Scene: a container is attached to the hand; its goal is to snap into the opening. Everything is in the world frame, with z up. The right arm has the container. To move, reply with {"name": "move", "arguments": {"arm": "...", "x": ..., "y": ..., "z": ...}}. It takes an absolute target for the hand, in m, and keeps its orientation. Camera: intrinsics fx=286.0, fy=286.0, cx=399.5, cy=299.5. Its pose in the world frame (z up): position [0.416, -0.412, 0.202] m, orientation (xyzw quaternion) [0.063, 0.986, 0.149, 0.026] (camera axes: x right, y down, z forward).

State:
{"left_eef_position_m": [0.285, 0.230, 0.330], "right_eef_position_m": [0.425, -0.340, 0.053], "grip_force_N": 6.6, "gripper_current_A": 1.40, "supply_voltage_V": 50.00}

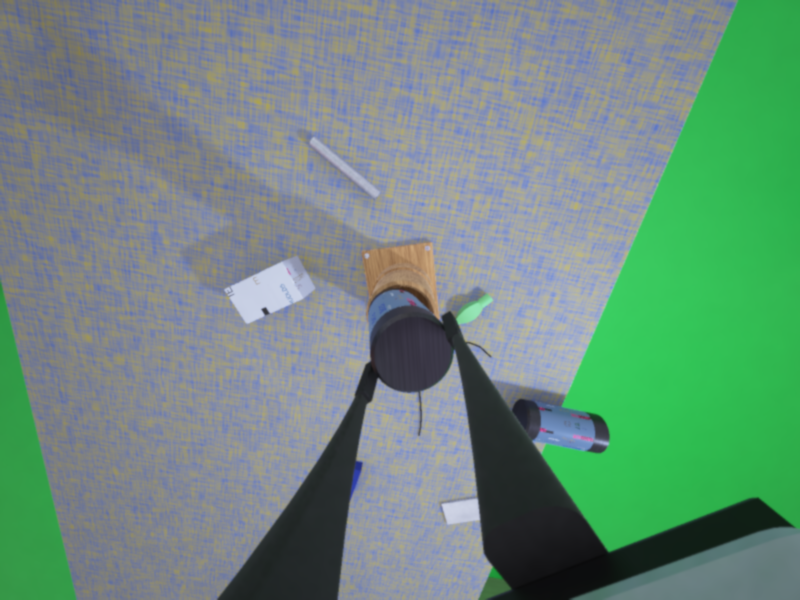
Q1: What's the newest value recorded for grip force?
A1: 6.6 N

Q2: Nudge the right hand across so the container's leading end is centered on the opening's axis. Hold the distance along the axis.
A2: {"name": "move", "arguments": {"arm": "right", "x": 0.419, "y": -0.336, "z": 0.053}}

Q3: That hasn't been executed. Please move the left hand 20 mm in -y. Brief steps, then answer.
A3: Now at [0.285, 0.230, 0.330]
Move by [0.000, -0.020, 0.000]
x: 0.285 + 0.000 = 0.285
y: 0.230 - 0.020 = 0.210
z: 0.330 + 0.000 = 0.330
Final answer: {"name": "move", "arguments": {"arm": "left", "x": 0.285, "y": 0.210, "z": 0.330}}
